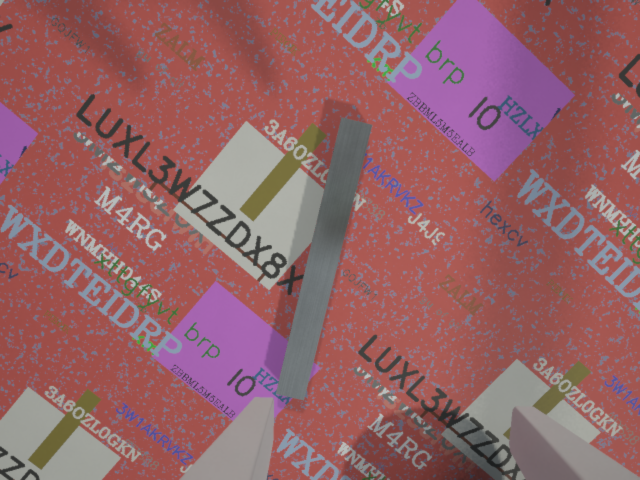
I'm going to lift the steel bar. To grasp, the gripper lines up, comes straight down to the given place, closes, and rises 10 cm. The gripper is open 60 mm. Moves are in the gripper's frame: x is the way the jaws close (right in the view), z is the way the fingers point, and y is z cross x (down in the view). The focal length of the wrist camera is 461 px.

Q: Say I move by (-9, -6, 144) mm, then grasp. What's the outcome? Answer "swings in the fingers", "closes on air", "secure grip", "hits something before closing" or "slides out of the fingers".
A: secure grip
